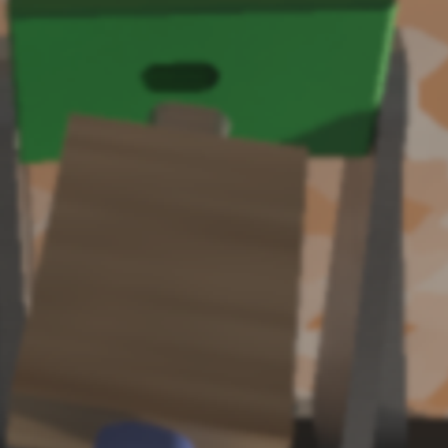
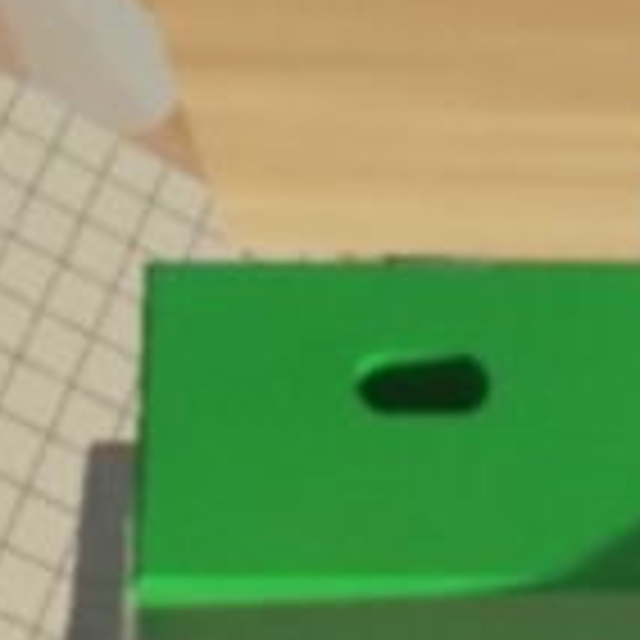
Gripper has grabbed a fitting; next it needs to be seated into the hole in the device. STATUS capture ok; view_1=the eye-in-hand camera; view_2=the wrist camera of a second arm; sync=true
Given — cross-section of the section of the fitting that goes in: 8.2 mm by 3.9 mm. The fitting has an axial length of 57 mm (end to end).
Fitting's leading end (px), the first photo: (188,118)
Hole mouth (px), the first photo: (179,77)
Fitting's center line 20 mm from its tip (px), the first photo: (168,267)
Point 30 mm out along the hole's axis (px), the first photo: (191,288)
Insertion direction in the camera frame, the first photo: [0.05, -0.76, 0.65]
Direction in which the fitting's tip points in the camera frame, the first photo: [0.18, -0.76, 0.63]
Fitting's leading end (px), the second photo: (440,239)
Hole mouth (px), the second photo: (422,383)
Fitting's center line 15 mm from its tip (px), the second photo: (427,107)
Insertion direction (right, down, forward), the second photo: [0.00, 0.51, 0.86]
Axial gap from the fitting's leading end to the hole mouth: 11.2 mm
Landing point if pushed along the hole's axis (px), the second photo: (425,320)
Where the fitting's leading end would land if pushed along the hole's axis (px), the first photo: (184,46)

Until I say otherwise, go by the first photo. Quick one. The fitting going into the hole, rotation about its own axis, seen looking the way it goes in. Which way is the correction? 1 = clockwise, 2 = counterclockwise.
2

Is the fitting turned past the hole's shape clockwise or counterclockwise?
clockwise

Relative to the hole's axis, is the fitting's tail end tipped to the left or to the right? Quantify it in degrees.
Left, 8°

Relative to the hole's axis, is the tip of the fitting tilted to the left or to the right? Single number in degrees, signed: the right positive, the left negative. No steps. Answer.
8

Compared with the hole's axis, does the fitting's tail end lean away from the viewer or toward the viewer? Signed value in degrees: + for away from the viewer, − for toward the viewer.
0

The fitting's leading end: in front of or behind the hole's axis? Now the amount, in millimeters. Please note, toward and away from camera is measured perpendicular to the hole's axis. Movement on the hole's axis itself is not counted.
In front, 4.5 mm

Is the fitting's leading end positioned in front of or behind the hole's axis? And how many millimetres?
In front, 4.5 mm
